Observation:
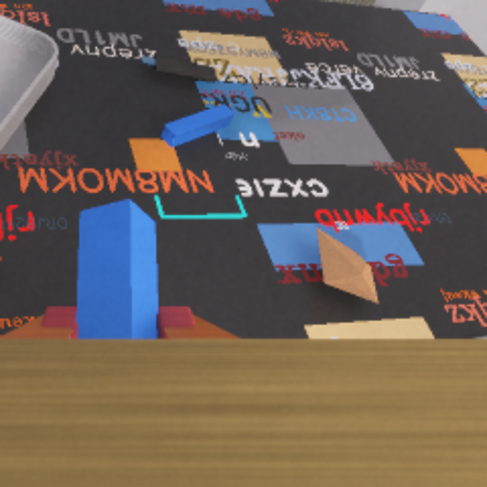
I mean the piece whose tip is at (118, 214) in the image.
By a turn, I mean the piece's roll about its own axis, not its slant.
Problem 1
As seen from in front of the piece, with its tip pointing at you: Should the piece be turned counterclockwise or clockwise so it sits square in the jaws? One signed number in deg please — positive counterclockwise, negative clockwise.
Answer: 28

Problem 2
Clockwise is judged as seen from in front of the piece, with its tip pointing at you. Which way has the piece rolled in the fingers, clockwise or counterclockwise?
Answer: clockwise

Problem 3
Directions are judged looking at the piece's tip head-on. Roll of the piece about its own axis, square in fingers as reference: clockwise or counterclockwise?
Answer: clockwise

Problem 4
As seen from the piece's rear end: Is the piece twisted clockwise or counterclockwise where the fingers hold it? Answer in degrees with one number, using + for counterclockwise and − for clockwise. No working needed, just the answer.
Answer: 28
